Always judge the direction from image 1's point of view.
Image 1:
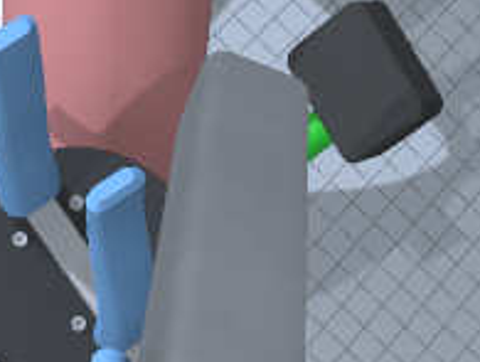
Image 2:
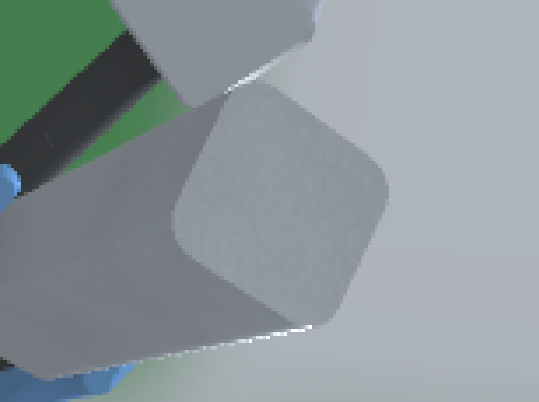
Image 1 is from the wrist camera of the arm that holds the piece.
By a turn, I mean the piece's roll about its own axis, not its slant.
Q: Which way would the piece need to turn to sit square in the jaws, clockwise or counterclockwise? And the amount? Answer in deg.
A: 17° counterclockwise
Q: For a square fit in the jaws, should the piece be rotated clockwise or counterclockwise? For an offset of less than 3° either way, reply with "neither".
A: Counterclockwise
